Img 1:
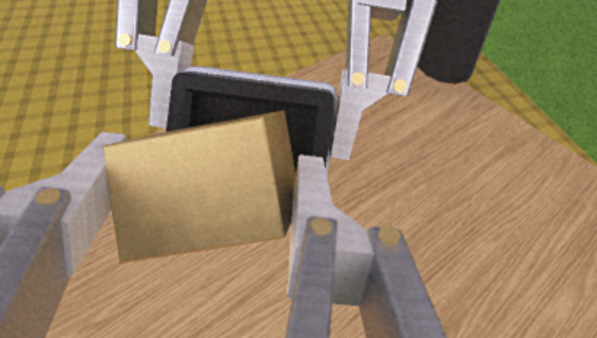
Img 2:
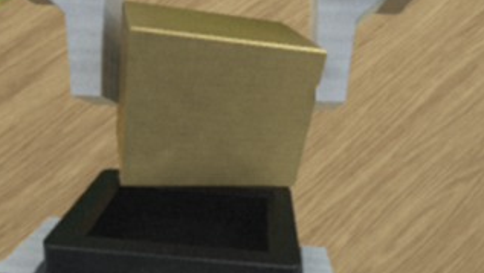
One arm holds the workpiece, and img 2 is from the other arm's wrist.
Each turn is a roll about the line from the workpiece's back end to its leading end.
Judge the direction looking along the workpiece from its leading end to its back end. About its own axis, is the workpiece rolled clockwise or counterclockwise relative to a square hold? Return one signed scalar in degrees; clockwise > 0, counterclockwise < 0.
+18
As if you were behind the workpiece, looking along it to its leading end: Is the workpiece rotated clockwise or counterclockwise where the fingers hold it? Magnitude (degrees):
18 degrees counterclockwise
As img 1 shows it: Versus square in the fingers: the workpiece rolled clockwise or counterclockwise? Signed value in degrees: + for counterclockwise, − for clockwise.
+18
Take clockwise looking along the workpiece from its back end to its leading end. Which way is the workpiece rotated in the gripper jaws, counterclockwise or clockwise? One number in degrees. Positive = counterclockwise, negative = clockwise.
+18
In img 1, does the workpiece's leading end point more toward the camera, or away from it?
Away
